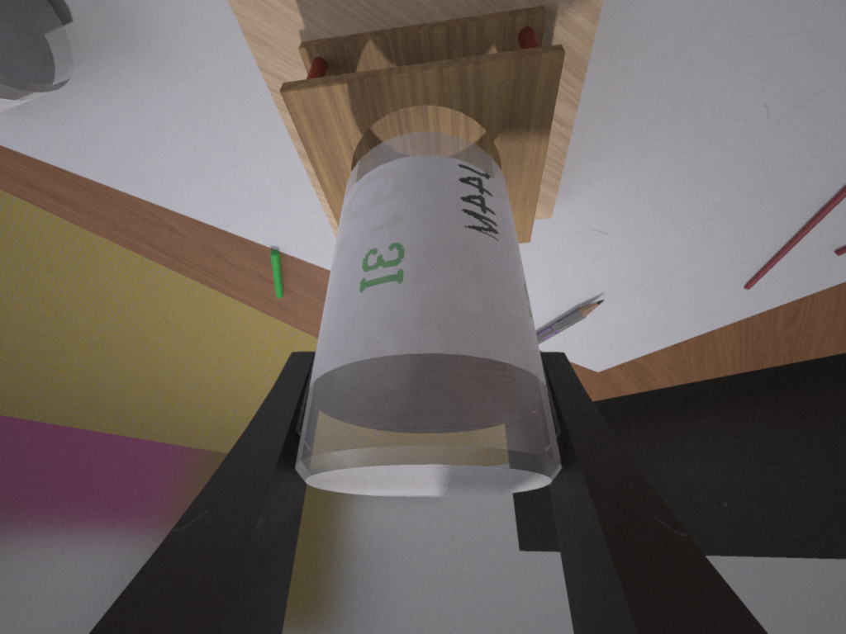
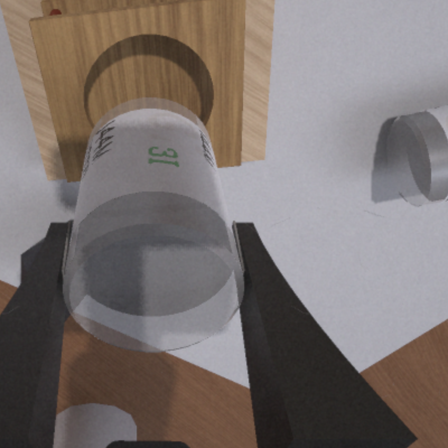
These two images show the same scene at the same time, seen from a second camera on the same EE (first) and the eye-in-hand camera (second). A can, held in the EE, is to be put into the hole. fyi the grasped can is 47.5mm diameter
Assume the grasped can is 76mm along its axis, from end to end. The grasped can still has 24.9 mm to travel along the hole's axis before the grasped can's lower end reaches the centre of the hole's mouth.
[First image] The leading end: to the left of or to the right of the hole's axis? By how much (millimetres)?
0 mm
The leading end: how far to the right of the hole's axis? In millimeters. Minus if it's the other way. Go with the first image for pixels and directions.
0
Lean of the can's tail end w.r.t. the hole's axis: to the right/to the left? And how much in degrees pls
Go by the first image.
0°
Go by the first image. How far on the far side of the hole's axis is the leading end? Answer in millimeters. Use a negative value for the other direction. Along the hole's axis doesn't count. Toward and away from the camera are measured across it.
-10
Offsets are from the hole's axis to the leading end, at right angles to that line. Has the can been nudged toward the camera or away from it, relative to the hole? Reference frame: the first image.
Toward it
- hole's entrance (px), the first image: [426, 182]
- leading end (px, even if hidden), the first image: [426, 205]
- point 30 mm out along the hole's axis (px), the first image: [426, 243]
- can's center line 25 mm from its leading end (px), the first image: [426, 270]
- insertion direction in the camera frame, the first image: [0.01, -0.84, 0.54]
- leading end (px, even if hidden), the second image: [149, 154]
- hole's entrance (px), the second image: [148, 101]
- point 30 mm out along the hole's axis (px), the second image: [150, 135]
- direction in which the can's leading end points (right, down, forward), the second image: [0.01, -0.62, 0.78]
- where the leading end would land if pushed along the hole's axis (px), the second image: [147, 124]
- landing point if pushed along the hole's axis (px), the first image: [426, 155]
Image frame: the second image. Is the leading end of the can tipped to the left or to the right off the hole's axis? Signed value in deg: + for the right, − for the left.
0
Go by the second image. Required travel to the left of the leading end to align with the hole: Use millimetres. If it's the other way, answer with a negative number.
-1
